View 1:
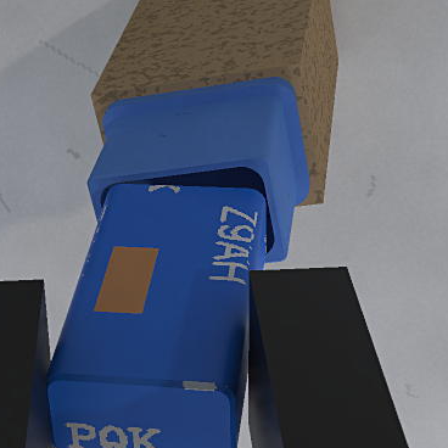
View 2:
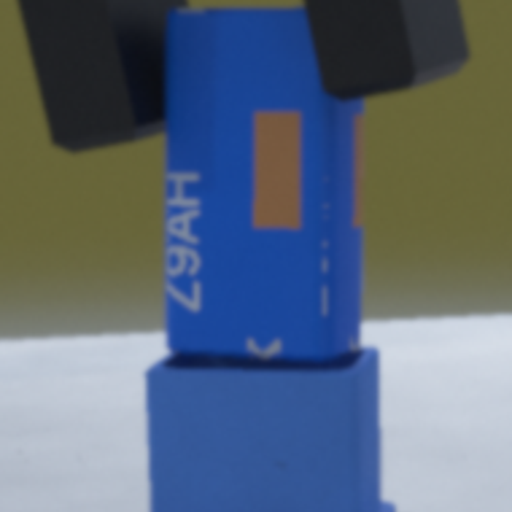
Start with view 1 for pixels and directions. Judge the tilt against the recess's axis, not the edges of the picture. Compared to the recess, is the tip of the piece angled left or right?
Left.

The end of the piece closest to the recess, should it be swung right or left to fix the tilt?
It should be swung right.

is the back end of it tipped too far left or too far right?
right

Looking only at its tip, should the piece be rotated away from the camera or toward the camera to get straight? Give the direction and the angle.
Away from the camera, 5°

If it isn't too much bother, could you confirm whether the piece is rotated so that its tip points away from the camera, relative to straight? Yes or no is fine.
No

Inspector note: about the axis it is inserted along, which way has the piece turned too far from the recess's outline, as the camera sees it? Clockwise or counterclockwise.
clockwise
